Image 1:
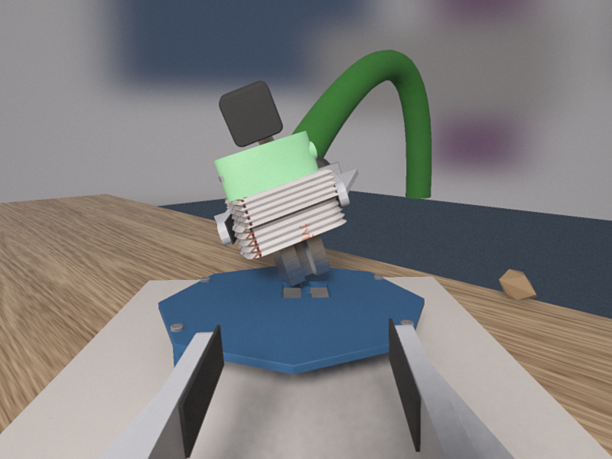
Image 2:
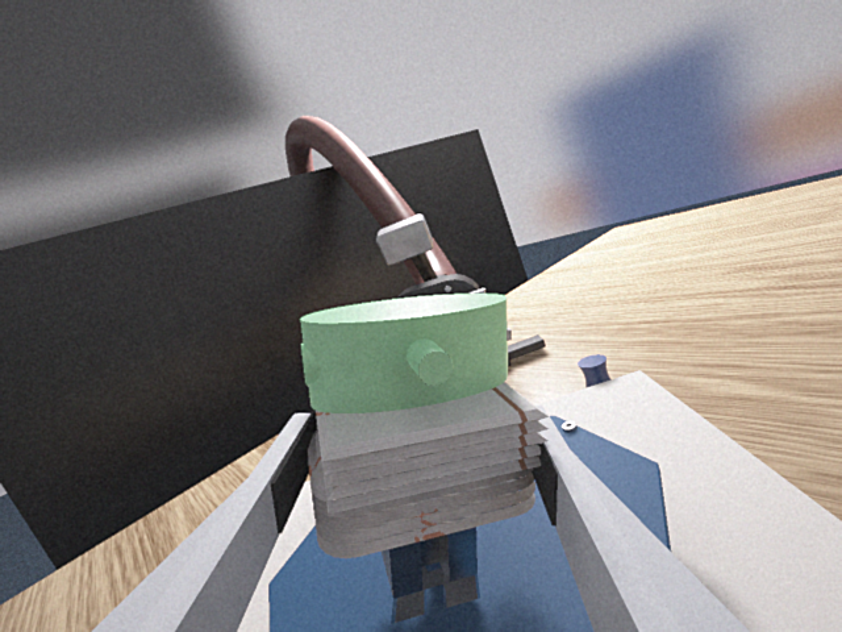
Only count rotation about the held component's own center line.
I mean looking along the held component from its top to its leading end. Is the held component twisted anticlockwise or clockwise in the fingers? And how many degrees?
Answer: 17° anticlockwise
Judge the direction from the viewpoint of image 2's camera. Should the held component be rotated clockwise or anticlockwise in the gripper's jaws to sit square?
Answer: clockwise
